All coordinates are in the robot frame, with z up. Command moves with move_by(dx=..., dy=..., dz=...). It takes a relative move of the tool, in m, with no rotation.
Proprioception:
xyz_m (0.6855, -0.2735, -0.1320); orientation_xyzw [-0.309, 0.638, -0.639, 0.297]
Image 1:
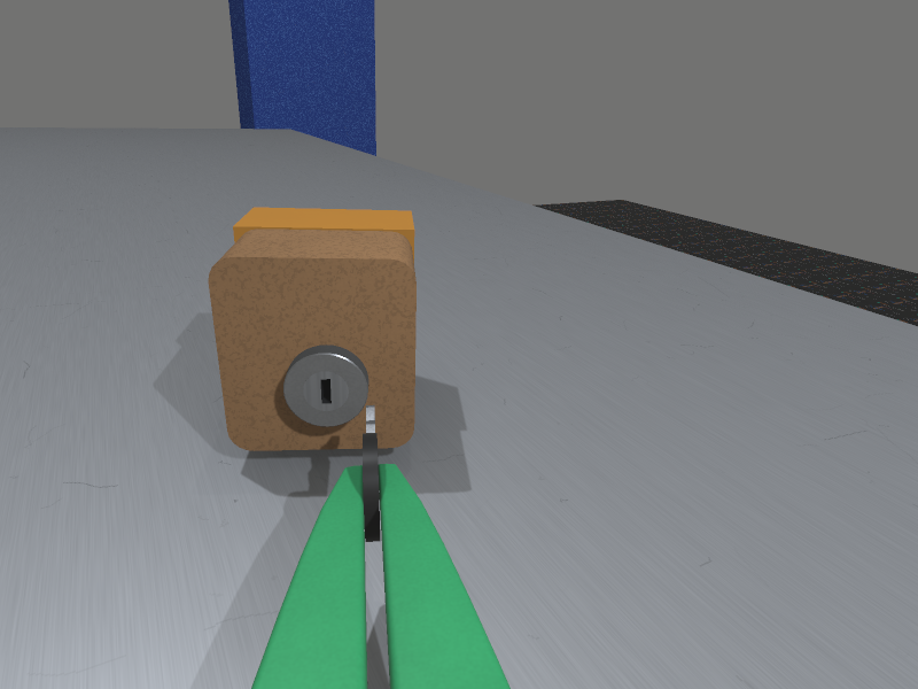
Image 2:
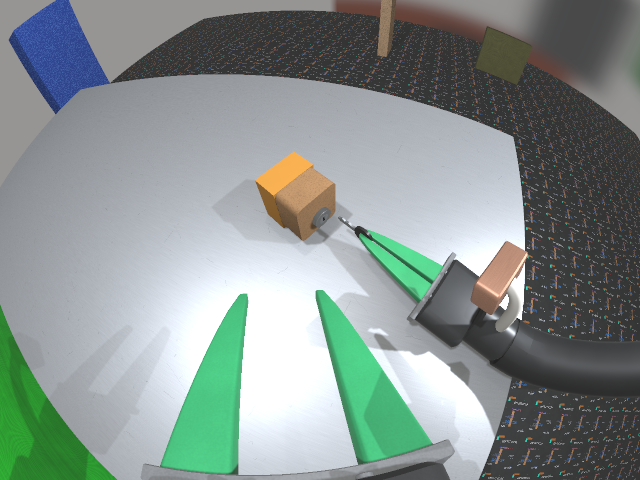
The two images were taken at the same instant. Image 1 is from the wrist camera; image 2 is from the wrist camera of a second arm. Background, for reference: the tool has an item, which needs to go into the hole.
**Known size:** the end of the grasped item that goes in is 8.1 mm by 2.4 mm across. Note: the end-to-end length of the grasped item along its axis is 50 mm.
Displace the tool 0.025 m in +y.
move_by(dx=0.0000, dy=0.0250, dz=0.0000)
